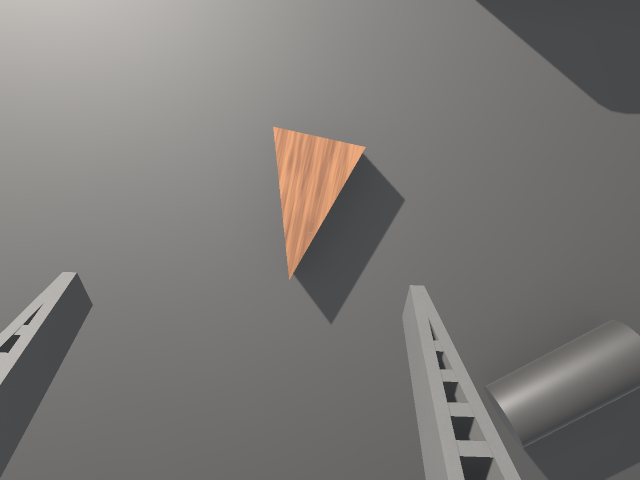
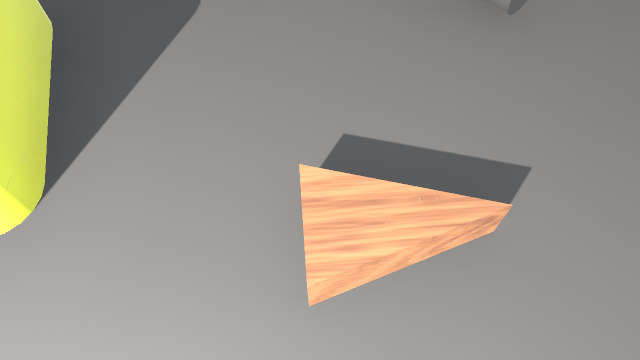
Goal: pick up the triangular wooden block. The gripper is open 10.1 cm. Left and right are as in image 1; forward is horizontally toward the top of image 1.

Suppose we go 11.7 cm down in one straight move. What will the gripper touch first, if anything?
The table
